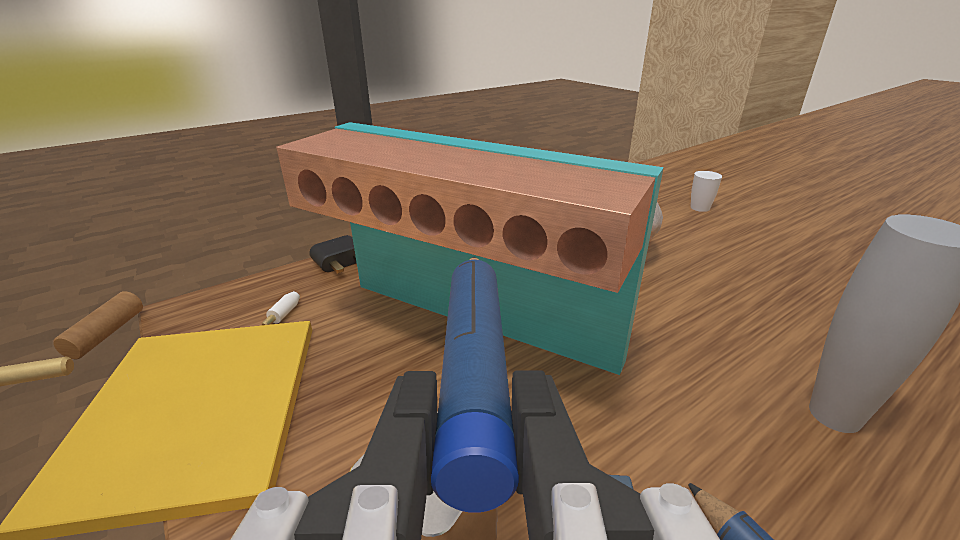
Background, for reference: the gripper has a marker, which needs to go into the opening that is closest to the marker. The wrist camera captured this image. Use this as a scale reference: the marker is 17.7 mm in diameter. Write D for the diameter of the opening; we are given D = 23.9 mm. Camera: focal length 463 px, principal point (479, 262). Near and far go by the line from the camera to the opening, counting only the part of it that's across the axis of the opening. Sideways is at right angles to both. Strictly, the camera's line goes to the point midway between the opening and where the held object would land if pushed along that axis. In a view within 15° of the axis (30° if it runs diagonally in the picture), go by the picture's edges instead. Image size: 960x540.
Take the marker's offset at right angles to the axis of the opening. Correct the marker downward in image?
Yes
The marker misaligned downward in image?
No
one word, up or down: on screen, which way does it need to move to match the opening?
down
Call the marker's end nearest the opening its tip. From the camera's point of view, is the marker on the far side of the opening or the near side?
The far side
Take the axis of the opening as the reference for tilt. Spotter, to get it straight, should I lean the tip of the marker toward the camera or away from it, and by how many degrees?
Toward the camera, 26°
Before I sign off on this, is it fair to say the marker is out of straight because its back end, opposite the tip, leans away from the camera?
No
